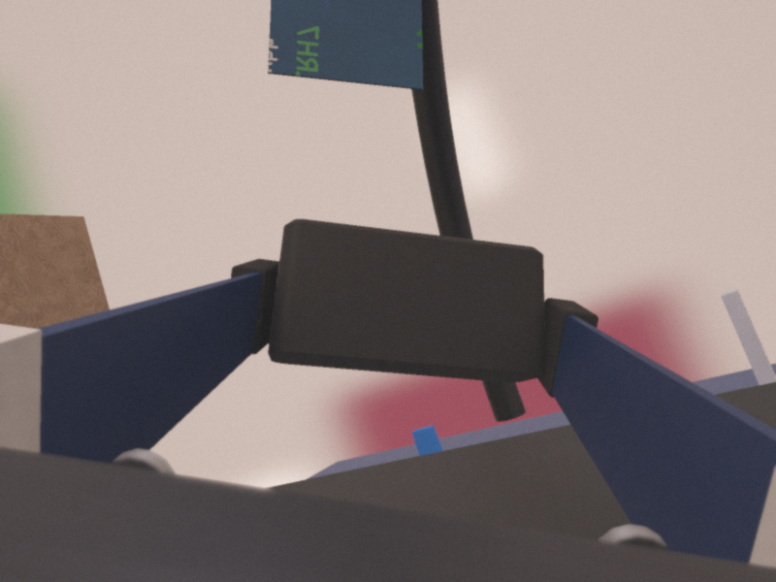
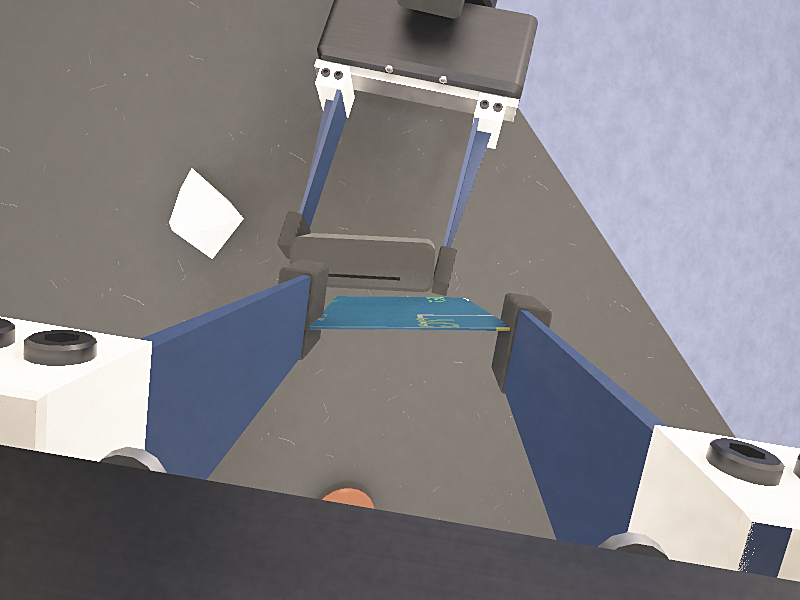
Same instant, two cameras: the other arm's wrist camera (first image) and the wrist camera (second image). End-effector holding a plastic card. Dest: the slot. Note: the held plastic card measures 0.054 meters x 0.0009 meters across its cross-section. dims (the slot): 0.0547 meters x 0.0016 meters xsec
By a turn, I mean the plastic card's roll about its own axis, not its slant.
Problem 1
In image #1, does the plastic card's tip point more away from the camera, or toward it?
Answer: toward
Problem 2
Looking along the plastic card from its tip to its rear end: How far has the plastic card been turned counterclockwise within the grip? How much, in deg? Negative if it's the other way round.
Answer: -8
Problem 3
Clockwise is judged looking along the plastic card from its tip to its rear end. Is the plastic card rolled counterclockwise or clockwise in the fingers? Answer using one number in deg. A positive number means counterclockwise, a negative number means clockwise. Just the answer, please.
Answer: -8
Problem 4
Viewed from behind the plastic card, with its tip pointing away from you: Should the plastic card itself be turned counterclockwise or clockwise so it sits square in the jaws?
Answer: clockwise
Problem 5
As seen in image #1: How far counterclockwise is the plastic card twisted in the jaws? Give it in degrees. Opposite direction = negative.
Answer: -8
